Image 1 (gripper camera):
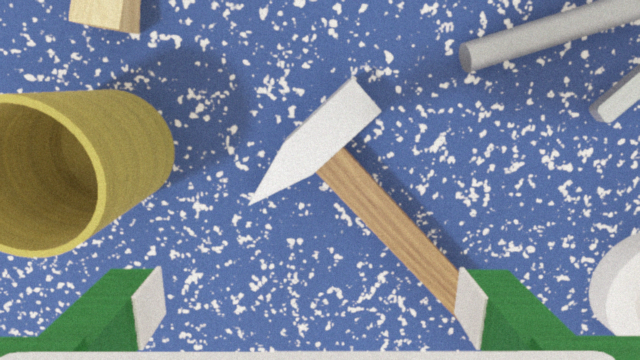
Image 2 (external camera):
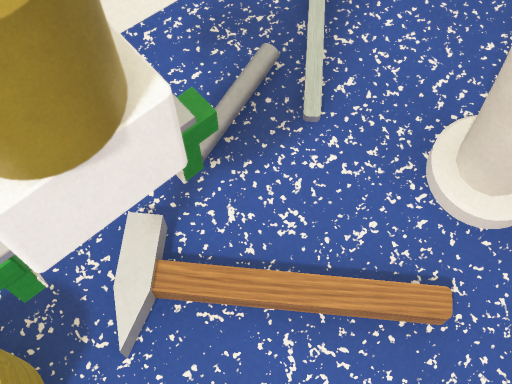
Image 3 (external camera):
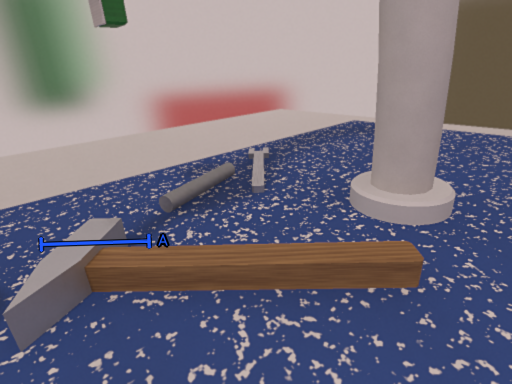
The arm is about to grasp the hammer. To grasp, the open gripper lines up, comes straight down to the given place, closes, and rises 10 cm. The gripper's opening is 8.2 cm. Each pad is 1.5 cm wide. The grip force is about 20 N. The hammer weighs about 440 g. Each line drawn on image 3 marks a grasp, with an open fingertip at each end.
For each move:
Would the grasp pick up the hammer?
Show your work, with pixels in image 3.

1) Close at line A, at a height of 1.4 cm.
Open fingertips: [41, 244] and [149, 241]
Way in: clear.
The fingers overlap it by 1.1 cm from their tips.
Width at the pads: 2.4 cm
Once gripped, the pads press on it head-on.
Weight: about 440 g
Center of mass: [100, 262], 2.6 cm horizontally from the middle of where it's gripped
The pads can hold that.
Answer: Yes
